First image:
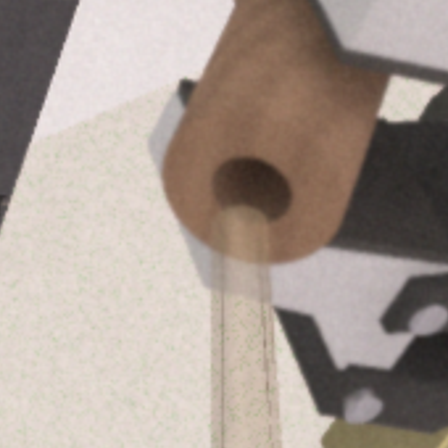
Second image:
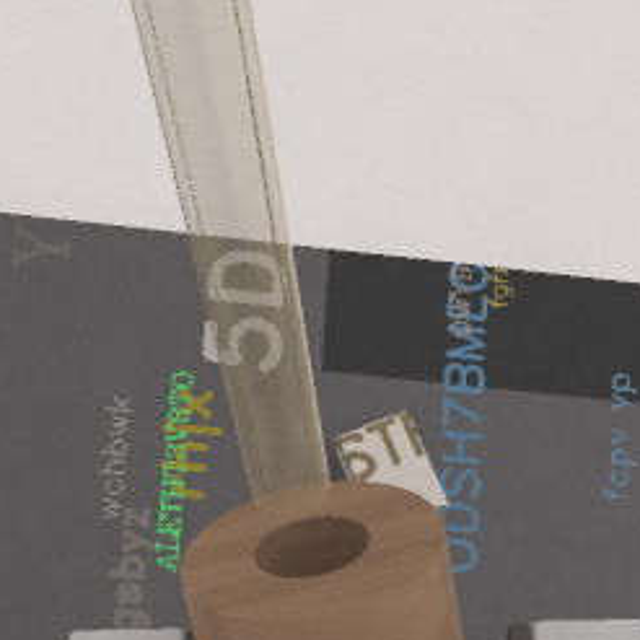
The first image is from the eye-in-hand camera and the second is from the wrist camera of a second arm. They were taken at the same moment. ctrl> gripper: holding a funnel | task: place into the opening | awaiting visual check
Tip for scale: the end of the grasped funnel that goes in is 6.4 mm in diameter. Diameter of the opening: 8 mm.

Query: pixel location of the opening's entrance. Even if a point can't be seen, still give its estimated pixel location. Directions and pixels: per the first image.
[251, 190]
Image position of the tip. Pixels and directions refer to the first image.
[239, 225]
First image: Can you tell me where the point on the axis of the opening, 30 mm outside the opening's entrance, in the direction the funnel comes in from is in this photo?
[162, 406]
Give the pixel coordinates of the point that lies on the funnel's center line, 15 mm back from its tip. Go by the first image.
[243, 345]
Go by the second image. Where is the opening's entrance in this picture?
[311, 546]
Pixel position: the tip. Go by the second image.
[291, 489]
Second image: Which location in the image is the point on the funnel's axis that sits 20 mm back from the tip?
[241, 248]
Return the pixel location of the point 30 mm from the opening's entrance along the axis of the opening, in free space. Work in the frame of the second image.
[225, 118]
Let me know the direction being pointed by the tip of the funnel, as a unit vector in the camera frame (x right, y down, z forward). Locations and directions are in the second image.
[0.14, 0.77, 0.62]
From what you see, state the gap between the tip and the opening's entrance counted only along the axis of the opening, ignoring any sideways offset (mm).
4.6
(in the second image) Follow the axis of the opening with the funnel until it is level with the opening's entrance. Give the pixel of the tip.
[303, 549]
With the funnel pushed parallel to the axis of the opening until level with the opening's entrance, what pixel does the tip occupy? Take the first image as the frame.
[251, 196]
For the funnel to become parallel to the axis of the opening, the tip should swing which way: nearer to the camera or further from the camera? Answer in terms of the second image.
Nearer
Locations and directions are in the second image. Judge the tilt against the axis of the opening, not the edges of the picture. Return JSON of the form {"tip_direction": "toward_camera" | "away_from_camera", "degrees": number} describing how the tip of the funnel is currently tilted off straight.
{"tip_direction": "away_from_camera", "degrees": 17}
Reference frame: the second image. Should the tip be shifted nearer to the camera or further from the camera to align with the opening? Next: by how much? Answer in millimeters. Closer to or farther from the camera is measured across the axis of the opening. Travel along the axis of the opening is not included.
0.2 mm further
